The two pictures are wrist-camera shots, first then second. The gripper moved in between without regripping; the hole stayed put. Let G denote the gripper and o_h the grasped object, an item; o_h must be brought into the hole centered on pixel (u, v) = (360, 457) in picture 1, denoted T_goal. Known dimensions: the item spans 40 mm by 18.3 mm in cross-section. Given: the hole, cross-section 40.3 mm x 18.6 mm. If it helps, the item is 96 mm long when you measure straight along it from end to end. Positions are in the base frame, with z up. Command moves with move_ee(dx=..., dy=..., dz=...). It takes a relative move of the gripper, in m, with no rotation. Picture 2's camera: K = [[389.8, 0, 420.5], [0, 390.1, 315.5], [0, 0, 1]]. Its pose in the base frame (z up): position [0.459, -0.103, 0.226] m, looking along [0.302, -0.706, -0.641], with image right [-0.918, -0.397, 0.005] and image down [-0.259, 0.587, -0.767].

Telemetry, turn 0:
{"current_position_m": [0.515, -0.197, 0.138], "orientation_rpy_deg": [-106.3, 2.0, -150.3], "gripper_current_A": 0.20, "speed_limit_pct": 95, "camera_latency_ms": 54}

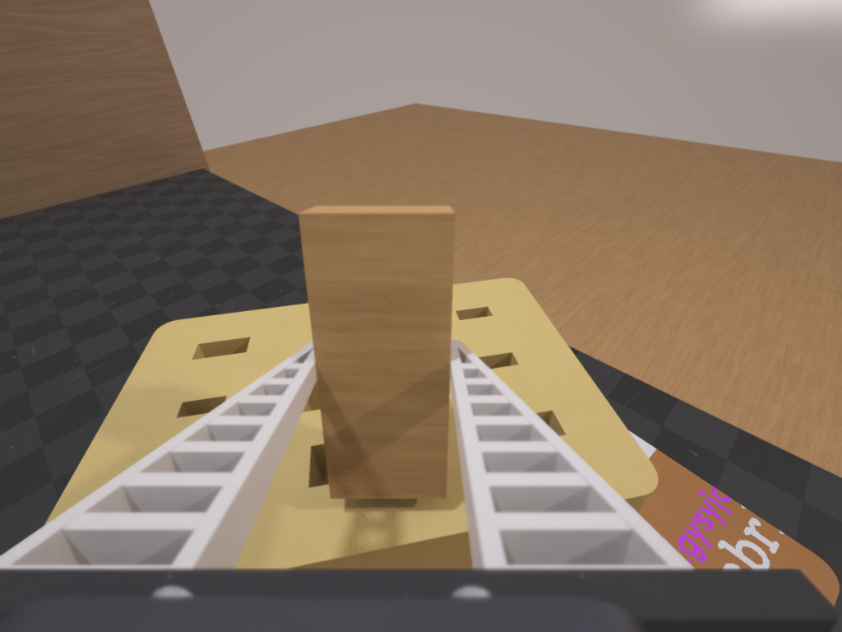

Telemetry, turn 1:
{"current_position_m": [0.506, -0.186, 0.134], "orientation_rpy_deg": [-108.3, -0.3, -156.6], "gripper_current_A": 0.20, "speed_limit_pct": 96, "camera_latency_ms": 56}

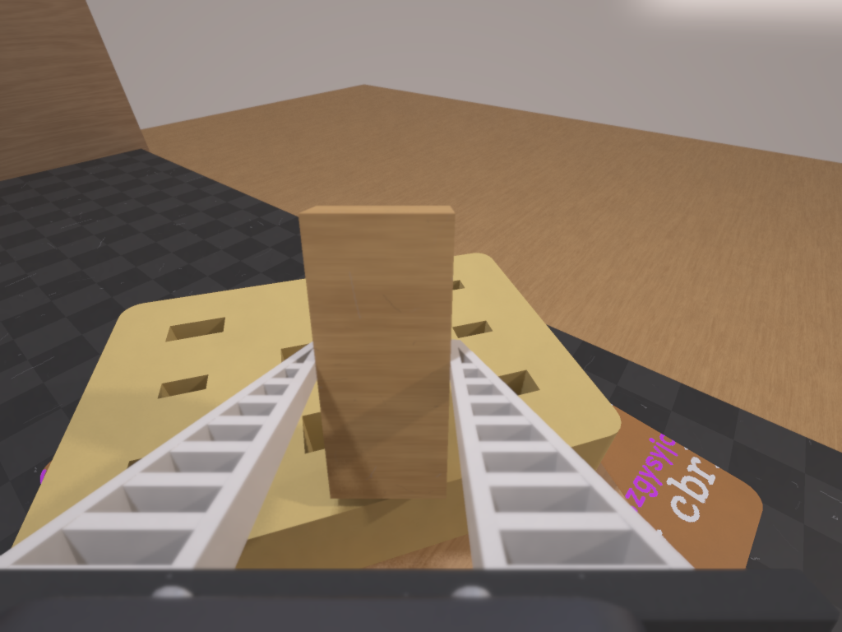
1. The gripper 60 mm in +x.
move_ee(dx=0.060, dy=0.000, dz=0.000)
